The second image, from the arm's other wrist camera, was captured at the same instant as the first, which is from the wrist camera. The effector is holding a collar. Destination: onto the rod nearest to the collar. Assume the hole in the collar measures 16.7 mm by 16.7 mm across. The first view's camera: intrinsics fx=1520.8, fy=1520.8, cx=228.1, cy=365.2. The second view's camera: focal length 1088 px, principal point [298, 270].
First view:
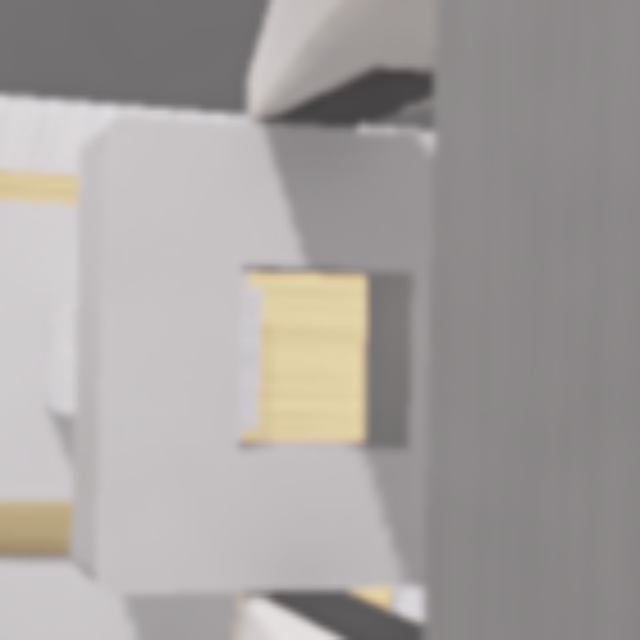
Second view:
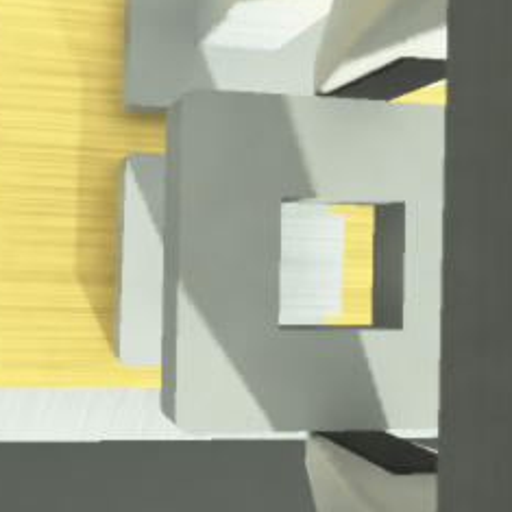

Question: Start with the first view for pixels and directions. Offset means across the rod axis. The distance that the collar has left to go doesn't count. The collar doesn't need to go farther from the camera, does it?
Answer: No, it doesn't.

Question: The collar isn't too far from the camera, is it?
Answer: Yes, it is.

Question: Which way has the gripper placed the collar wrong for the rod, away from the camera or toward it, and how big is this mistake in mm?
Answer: Away from the camera, 3.5 mm.
